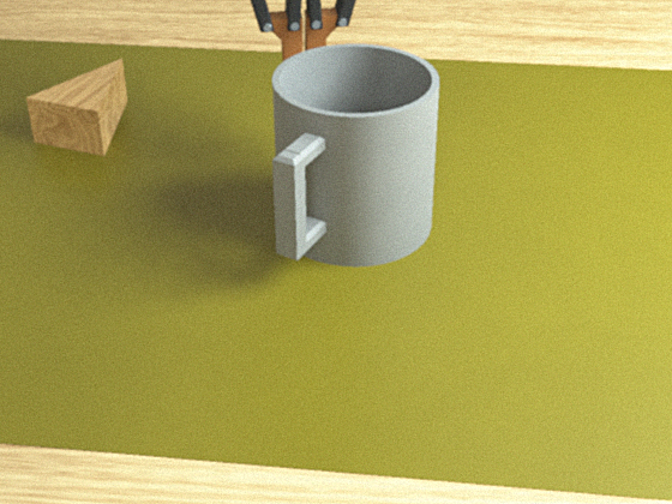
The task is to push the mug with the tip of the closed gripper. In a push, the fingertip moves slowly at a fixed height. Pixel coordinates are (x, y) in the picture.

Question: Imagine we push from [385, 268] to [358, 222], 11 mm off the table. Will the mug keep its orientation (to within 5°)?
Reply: Yes
